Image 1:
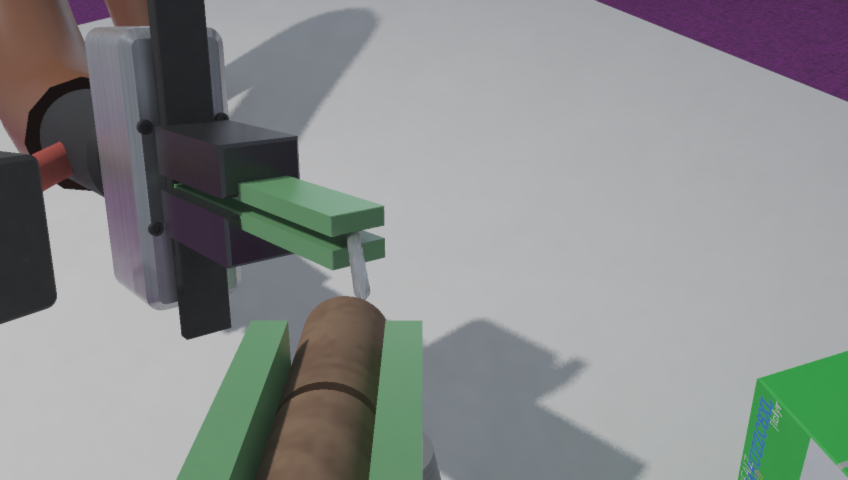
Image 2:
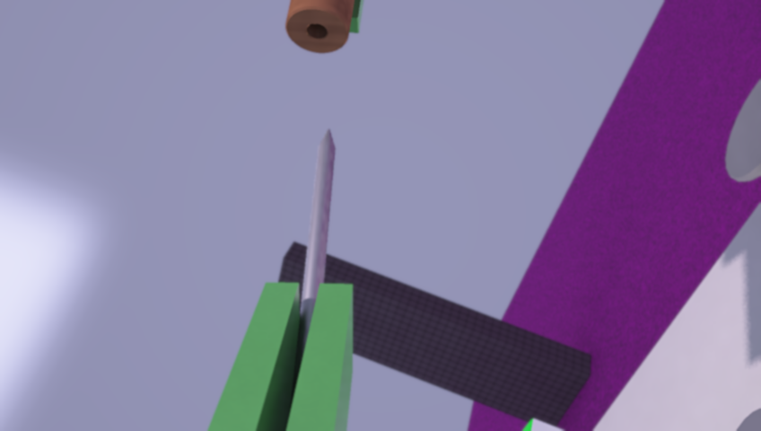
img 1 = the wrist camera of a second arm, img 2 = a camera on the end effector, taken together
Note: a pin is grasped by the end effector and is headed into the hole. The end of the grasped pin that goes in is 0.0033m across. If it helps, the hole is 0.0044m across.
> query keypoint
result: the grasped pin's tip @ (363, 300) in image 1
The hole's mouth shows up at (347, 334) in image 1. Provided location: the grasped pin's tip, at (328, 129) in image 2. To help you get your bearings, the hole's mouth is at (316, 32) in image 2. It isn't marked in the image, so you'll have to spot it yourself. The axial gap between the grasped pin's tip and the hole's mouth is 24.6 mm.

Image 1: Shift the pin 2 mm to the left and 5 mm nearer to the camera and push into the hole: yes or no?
No. Tilt the pin's tail end 7° to the right and 5° nearer to the camera, pivoting on its tip. Then make that move, and slide it straight in.
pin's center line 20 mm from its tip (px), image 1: (358, 266)
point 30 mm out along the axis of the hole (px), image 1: (361, 261)
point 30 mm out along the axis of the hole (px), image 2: (294, 148)
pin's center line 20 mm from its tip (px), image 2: (320, 211)
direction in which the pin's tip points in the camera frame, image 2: [0.02, -0.79, 0.61]
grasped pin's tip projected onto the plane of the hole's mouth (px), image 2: (343, 35)
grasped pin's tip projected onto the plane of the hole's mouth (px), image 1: (352, 366)
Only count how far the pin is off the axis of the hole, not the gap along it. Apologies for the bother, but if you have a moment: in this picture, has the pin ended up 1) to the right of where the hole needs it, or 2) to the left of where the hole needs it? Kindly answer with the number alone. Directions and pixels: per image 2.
1
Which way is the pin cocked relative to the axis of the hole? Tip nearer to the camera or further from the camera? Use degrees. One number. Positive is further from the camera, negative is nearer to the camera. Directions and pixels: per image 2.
8
